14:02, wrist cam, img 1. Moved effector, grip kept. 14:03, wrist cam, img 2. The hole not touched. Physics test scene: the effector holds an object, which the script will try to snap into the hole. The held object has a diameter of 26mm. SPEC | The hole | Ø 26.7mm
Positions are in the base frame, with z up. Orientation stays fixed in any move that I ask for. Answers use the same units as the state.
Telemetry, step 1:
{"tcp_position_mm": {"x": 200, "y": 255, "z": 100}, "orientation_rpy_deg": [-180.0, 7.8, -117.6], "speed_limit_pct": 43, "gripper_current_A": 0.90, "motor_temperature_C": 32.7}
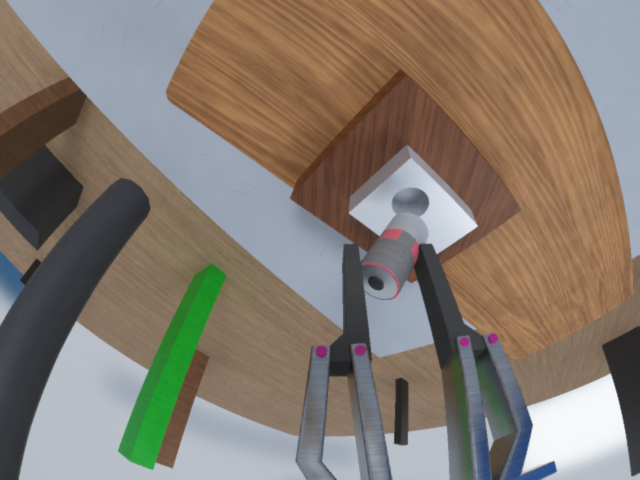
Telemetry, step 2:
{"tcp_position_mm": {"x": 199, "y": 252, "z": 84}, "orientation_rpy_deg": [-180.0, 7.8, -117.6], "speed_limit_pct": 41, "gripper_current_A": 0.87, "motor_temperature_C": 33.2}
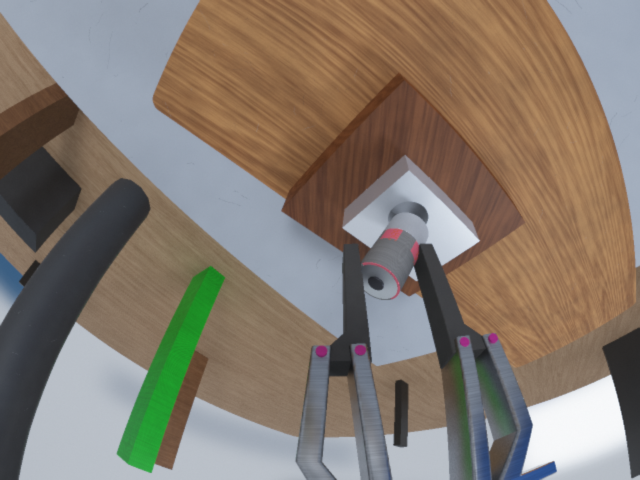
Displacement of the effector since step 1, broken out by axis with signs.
{"x": -1, "y": -3, "z": -16}
